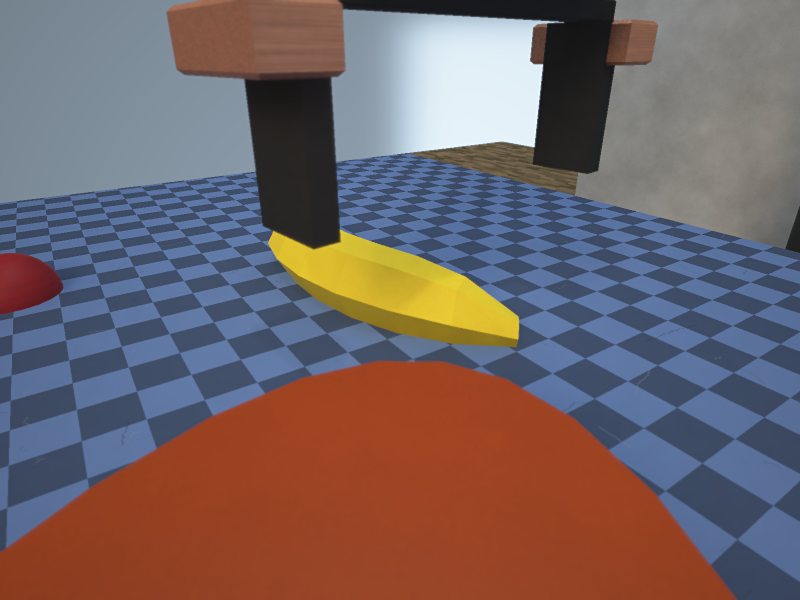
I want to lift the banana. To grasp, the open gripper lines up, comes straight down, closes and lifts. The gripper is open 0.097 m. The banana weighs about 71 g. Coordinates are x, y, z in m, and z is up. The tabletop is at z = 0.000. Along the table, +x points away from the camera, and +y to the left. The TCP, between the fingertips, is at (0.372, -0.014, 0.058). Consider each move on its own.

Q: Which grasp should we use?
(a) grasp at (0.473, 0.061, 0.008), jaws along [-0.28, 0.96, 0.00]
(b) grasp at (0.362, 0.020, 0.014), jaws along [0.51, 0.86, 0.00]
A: (a)

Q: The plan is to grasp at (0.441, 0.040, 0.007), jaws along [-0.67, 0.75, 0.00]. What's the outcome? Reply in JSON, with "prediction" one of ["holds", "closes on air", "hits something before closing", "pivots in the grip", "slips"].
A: {"prediction": "holds"}

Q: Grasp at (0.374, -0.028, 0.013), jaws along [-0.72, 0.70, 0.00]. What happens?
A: It slips out as the fingers close.

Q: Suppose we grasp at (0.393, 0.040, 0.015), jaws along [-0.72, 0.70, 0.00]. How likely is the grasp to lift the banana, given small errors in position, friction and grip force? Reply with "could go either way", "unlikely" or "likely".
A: could go either way

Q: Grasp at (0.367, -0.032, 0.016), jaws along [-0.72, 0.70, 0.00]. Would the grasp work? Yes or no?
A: No

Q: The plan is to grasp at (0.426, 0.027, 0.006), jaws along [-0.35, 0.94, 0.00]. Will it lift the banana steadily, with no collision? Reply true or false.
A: true

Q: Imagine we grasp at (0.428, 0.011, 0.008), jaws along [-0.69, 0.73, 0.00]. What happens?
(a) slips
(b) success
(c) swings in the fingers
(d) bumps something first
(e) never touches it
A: b

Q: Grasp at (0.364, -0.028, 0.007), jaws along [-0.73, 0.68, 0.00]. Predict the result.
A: A finger hits the oval plastic block on the way in.
